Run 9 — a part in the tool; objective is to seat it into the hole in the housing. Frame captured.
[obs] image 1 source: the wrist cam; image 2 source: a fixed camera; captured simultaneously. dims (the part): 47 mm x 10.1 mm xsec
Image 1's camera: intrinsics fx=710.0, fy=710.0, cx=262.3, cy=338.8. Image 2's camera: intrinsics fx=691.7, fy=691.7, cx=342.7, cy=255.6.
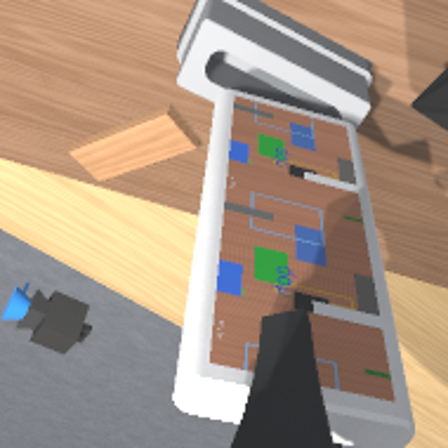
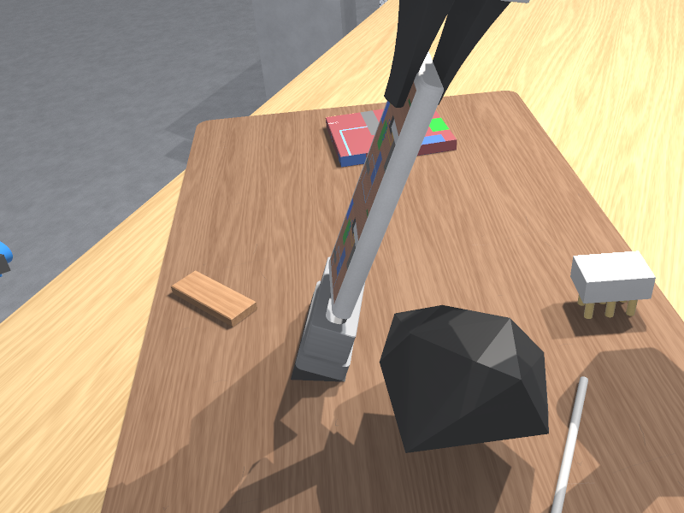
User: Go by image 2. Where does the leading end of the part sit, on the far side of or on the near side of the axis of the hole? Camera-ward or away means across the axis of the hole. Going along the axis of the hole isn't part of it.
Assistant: near side
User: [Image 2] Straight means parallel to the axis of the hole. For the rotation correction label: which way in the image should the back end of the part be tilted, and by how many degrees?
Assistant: Left, 3°
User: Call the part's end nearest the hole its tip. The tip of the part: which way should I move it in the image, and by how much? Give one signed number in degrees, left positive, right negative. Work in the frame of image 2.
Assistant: -3°
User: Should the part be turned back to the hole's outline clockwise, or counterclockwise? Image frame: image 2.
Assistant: clockwise
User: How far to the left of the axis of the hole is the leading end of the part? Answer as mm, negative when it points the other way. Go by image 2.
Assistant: 2.0
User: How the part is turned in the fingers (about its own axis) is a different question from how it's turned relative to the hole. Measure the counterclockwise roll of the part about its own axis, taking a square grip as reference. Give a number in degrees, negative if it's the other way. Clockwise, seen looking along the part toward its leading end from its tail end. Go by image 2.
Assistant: -32
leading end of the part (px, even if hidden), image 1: (286, 119)
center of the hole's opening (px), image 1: (274, 95)
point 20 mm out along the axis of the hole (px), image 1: (273, 125)
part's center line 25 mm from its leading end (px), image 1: (287, 155)
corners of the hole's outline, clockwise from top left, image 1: (214, 45), (346, 113), (329, 140), (200, 76)
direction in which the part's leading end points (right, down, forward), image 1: [0.01, -0.67, 0.74]
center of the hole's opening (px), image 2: (341, 294)
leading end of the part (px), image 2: (338, 289)
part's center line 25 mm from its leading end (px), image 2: (352, 253)
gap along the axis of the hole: 7.3 mm
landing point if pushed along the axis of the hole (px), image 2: (335, 299)
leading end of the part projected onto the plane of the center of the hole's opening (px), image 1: (286, 108)
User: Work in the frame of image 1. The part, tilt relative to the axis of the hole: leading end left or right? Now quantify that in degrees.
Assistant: 1° left
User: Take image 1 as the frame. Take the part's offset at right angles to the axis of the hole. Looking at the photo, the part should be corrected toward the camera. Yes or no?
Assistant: Yes
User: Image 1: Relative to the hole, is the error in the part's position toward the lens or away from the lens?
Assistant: Away from the lens
